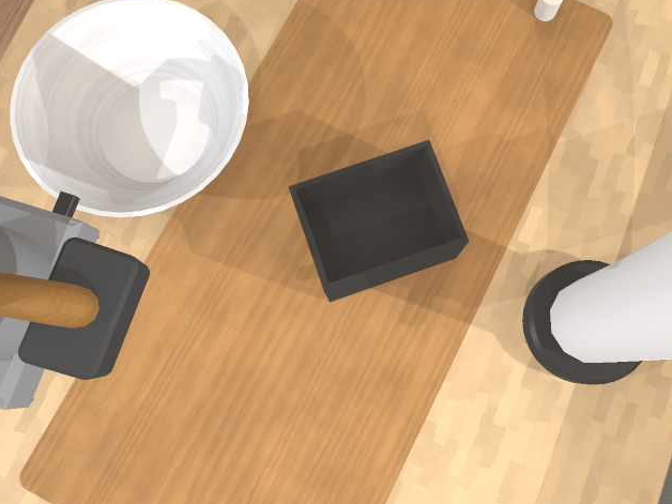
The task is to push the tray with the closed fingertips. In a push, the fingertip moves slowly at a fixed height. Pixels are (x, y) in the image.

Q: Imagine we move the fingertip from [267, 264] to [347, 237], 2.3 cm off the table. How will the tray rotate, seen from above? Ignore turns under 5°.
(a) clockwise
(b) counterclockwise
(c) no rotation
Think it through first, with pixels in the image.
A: In the image, it goes mostly right.
The center of mass is at [377, 226].
The push's line passes through the center of mass.
Pushing right, through the center of mass, slides it with almost no turn.
Answer: c
